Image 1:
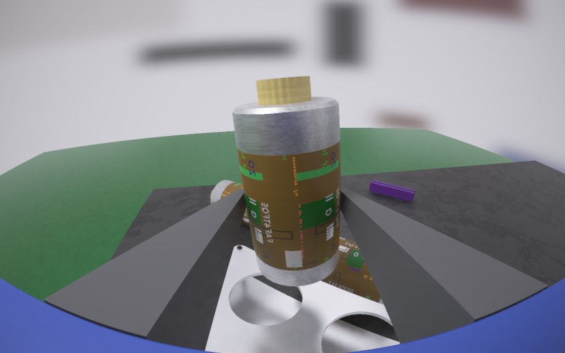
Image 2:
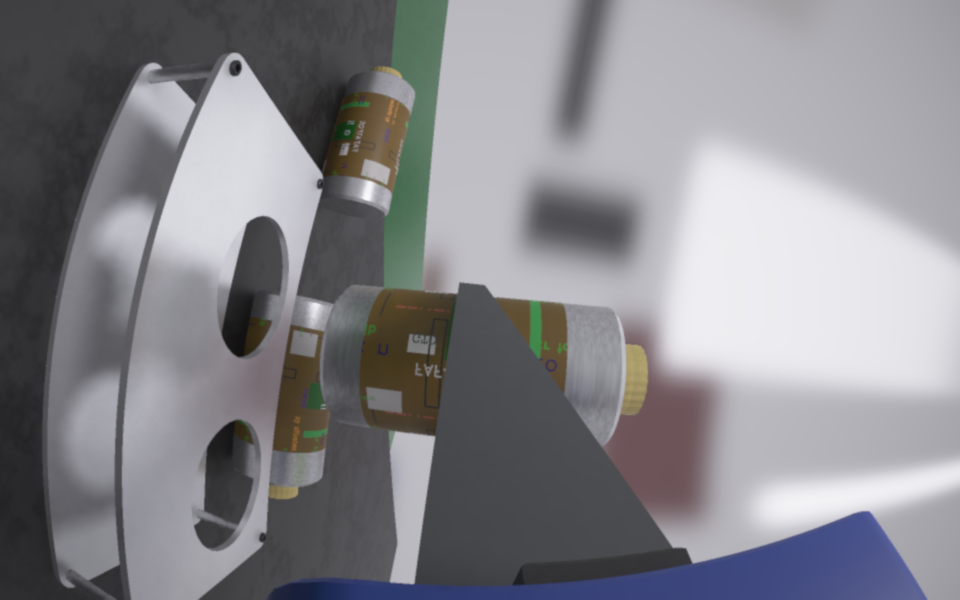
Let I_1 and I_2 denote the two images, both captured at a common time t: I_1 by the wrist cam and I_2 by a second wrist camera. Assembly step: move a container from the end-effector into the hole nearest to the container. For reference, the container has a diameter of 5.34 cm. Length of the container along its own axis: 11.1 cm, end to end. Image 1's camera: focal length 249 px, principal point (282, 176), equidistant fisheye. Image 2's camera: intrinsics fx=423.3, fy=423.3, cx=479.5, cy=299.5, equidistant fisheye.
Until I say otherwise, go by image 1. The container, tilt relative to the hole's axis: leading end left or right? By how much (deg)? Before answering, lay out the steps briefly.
Leading end at (297, 258)
50 mm back along its center line: (292, 191)
If it were straight, that would be at (300, 189)
The difference has a component of 7.9 px left
At about 1.78 px/mm, that's 7.9 / 1.78 = 4.4 mm
Its back end leans asin(4.4 / 50) = 5° that way, so its leading end points right
=> 5 deg right
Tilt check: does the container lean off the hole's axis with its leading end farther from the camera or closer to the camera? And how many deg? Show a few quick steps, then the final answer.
If it were straight, the container would be seen about 50° from end-on
It's seen about 49° from end-on
Its back end leans 50 - 49 = 1° closer to the camera, so its leading end points farther from the camera
=> 1 deg farther
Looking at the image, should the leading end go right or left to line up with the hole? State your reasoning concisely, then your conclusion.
Leading end at (297, 258), hole at (265, 296)
Gap along the axis ≈ 36.4 mm
Pushed straight in, it lands at (296, 295)
Its miss has a component of 30.5 px right
Scale that way ≈ 1.35 px/mm
Offset = 30.5 / 1.35 = 22.6 mm
=> left
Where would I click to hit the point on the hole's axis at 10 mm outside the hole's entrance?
(265, 287)
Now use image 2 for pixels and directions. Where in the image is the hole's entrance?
(257, 288)
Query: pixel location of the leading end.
(345, 353)
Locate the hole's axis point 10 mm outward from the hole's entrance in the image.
(279, 292)
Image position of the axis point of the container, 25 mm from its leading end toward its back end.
(408, 361)
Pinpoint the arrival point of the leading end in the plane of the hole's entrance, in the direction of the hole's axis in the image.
(264, 336)
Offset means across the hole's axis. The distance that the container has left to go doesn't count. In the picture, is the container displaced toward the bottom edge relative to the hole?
Yes
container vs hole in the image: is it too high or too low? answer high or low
low
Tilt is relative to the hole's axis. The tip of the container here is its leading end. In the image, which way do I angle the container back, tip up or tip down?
Tip up
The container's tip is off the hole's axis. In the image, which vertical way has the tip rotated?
Down
